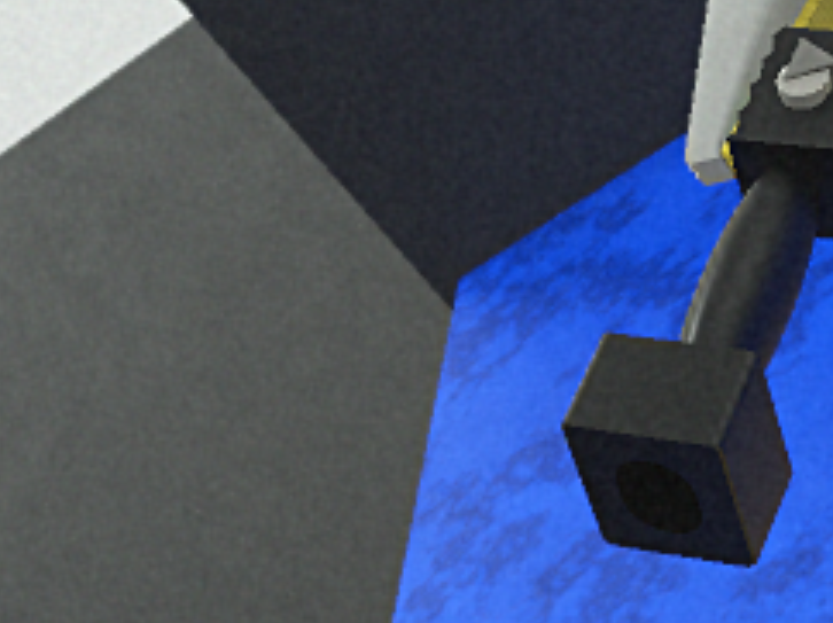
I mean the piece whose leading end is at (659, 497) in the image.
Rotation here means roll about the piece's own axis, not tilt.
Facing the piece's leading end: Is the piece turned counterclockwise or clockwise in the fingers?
Clockwise

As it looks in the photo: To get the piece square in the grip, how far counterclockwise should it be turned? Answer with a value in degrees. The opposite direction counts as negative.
24

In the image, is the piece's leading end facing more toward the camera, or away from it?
Toward

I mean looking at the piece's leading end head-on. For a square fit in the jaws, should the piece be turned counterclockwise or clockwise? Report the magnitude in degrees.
Counterclockwise, 24°
